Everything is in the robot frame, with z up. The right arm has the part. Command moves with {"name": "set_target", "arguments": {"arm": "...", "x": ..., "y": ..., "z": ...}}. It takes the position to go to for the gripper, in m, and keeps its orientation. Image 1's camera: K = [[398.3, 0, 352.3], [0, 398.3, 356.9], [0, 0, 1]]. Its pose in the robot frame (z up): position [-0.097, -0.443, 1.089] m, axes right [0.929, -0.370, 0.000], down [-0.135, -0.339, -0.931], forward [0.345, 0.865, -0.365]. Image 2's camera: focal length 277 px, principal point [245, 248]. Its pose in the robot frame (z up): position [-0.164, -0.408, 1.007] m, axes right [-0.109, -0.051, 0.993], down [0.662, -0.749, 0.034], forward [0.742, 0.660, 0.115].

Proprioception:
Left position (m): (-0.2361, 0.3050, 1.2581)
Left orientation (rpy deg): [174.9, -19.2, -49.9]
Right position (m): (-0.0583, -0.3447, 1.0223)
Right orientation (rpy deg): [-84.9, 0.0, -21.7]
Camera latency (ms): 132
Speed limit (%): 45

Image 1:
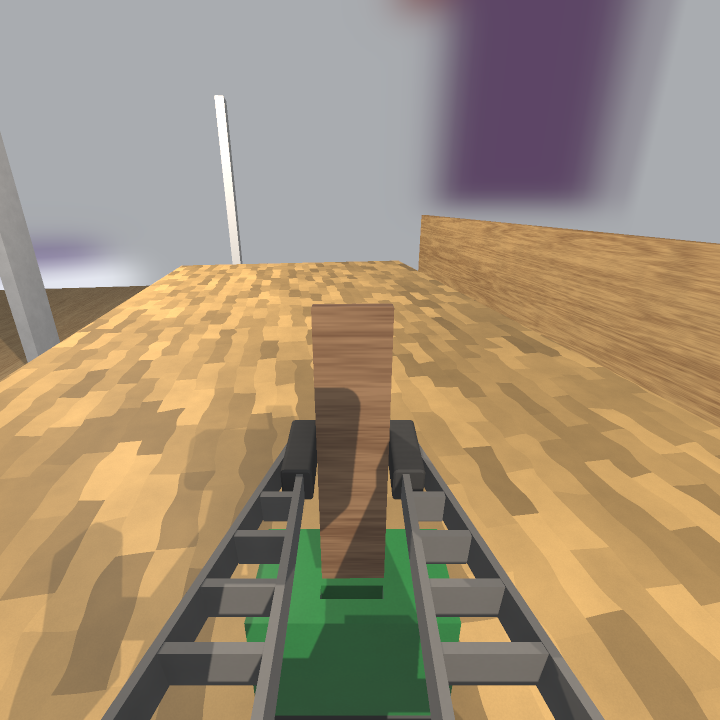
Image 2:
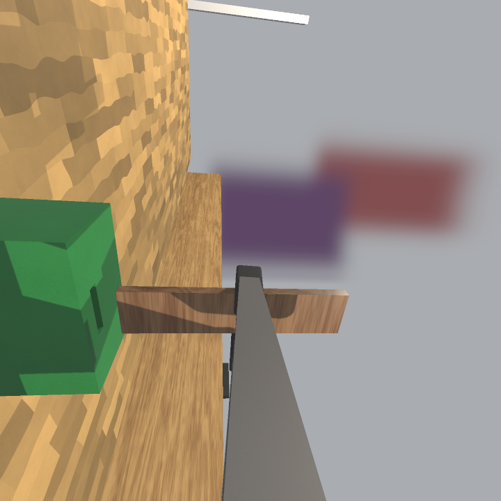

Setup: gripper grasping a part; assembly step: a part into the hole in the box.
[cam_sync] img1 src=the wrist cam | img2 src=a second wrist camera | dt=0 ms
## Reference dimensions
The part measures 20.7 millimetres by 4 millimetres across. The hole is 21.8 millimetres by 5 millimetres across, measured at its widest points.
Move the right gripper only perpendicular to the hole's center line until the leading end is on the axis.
{"name": "set_target", "arguments": {"arm": "right", "x": -0.0587, "y": -0.3447, "z": 1.0223}}
